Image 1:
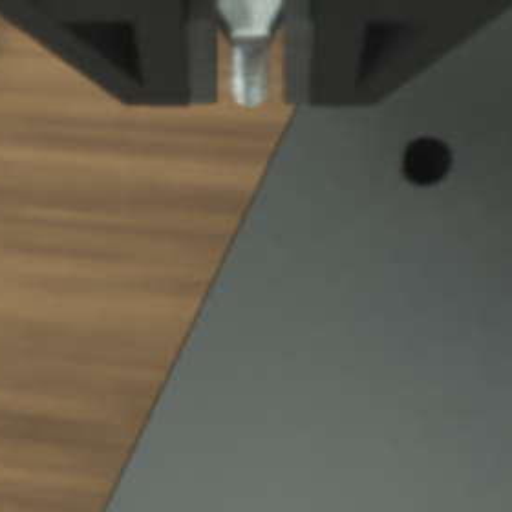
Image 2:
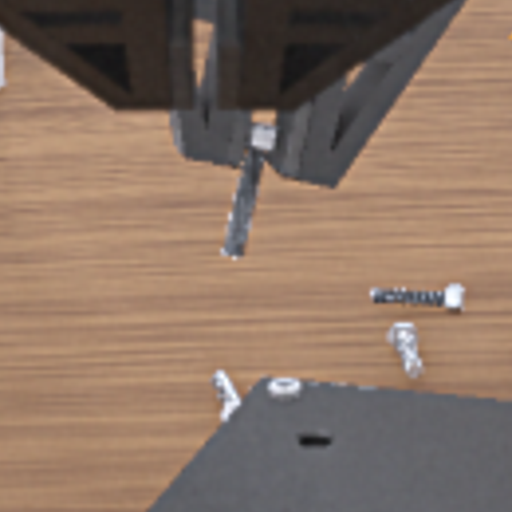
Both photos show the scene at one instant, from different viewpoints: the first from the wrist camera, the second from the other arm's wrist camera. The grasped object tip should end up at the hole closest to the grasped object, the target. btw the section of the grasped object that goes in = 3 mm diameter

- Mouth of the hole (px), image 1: [425, 159]
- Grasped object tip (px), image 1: [249, 89]
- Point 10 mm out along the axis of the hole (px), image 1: [403, 134]
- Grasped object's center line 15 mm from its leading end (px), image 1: [249, 13]
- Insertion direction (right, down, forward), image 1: [0.28, 0.04, 0.96]
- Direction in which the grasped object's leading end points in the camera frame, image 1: [0.00, 0.16, 0.99]
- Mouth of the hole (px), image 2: [314, 438]
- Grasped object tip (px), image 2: [232, 255]
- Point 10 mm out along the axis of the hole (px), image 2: [312, 368]
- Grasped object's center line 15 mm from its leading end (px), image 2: [259, 138]
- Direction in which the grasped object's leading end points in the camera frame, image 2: [-0.21, 0.94, 0.28]
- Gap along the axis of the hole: 25.8 mm
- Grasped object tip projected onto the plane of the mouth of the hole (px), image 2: [242, 443]
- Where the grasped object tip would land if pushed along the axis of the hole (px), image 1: [325, 157]
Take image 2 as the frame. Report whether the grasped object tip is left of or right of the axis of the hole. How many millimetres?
Left, 9.5 mm
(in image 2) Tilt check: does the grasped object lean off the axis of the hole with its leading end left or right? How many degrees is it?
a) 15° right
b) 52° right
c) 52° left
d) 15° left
d
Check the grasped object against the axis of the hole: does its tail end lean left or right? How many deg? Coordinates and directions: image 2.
Right, 15°
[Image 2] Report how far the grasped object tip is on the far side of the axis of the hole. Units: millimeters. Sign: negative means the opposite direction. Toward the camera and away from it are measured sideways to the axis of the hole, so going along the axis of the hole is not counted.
-0.5
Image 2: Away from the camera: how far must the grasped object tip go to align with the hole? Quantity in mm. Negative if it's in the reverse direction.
0.5
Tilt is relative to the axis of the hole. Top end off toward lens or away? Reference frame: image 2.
away
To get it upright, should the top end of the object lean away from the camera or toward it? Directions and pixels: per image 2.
toward
